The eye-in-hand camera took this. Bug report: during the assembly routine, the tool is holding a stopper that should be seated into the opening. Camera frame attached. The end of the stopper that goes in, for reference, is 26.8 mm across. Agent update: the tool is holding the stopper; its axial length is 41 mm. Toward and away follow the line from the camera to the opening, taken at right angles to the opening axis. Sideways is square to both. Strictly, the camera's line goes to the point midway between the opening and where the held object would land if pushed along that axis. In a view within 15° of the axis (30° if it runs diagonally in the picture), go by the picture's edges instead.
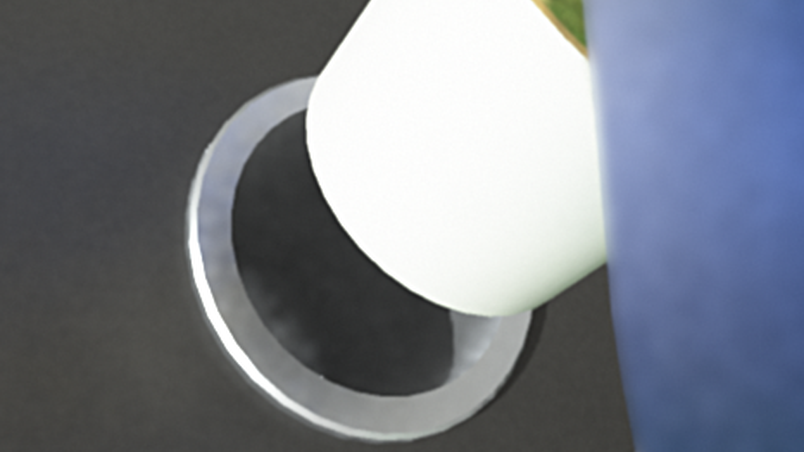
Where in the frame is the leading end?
(451, 167)
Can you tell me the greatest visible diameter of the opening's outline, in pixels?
311 px
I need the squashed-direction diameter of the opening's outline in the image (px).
259 px
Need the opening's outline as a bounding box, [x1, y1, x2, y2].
[231, 102, 508, 396]
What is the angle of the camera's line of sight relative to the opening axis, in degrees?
35 degrees
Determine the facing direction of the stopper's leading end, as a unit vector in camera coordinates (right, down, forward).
[-0.55, 0.60, 0.59]
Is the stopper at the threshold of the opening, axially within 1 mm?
No
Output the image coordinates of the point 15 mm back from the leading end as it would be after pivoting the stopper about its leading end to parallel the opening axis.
(565, 74)
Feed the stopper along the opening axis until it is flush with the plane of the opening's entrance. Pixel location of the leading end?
(379, 225)
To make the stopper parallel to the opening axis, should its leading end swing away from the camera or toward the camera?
Away
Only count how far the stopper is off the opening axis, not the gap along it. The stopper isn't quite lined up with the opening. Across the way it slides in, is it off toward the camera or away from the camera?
away
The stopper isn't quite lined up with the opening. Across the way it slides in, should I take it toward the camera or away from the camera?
toward
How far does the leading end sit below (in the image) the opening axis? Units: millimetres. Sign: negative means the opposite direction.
-0.9
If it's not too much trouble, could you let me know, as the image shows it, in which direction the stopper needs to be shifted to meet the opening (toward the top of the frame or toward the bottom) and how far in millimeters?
Toward the bottom of the frame, 0.9 mm
